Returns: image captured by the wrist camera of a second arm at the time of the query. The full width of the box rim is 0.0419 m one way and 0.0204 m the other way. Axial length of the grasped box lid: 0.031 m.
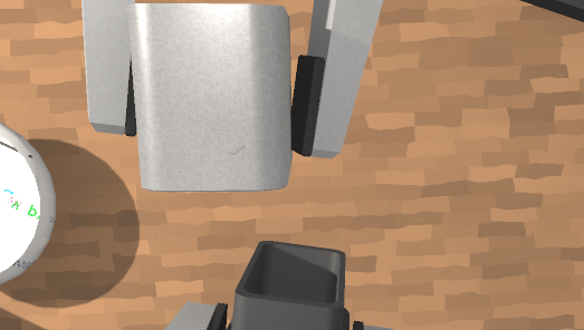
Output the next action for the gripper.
Tilt the grasped box lid's rear end 8° right, pivoting on its leading end. Turn it 3° clockwise, as seen from its rear end. Shift the grasped box lid 17 mm right and 4 mm closer to the camera. Then guide it straight on.
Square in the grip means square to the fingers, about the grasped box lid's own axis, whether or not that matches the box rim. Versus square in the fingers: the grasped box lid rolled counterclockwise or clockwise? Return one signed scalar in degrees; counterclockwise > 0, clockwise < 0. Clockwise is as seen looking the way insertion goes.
-18
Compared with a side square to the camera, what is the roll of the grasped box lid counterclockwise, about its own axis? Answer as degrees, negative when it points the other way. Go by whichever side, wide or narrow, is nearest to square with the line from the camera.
-7
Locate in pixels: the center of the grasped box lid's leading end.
(226,171)
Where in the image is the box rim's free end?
(296,270)
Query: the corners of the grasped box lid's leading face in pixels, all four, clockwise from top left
(134,192), (181,155), (293,155), (286,191)
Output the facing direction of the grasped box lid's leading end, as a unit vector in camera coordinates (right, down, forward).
[0.00, 0.96, 0.28]
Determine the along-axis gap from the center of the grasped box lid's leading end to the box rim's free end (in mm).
18 mm
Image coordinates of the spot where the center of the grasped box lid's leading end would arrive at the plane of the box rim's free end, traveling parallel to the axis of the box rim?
(218,256)
